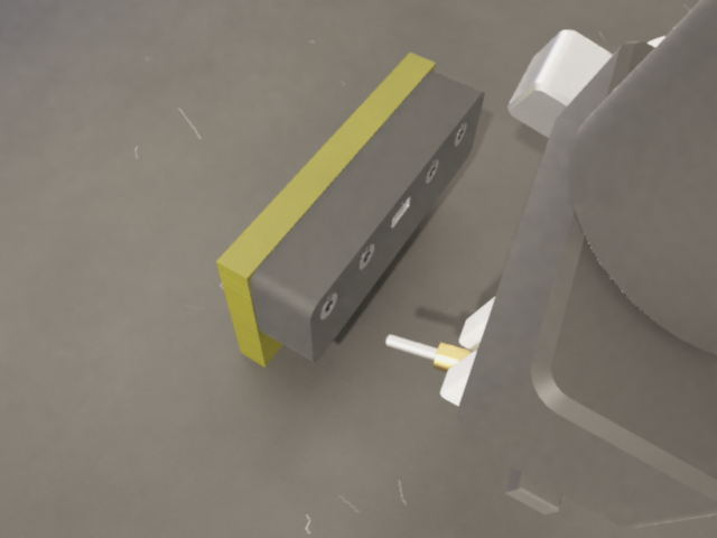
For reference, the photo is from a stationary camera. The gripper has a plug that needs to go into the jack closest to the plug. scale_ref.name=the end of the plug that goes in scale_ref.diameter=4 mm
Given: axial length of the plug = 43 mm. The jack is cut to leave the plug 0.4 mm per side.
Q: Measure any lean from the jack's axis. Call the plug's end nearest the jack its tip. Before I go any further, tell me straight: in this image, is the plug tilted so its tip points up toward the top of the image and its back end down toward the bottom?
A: No
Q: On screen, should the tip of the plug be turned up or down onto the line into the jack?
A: up
